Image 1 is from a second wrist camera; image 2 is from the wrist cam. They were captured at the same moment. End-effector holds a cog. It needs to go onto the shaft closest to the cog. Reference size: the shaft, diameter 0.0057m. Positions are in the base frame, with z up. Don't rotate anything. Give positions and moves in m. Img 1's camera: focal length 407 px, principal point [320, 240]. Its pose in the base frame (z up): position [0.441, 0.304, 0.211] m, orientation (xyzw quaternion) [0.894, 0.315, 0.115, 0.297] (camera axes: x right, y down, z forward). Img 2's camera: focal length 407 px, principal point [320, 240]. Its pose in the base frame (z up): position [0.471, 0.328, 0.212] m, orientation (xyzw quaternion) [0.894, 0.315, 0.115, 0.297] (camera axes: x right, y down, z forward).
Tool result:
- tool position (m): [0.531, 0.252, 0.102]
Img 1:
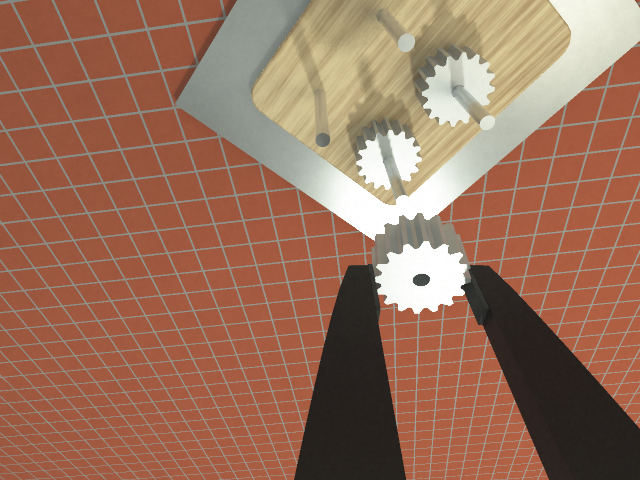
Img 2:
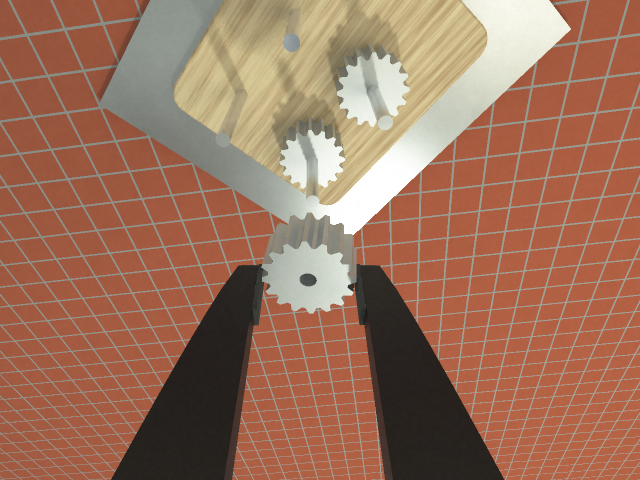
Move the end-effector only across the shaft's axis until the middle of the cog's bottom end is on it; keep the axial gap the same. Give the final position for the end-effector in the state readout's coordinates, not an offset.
[0.530, 0.254, 0.102]

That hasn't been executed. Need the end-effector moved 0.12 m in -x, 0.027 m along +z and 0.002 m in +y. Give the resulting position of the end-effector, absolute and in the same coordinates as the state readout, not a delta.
[0.411, 0.254, 0.129]
